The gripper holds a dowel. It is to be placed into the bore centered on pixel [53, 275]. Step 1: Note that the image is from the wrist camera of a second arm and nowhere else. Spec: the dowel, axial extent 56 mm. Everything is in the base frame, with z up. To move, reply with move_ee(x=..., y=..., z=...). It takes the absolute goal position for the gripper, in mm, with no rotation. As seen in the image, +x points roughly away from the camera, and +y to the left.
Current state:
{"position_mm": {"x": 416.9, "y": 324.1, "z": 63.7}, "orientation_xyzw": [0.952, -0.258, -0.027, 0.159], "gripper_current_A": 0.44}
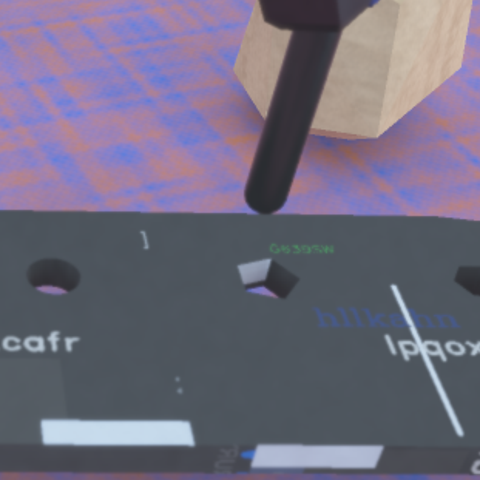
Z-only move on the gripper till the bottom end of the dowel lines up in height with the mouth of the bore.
move_ee(x=416.9, y=324.1, z=51.8)
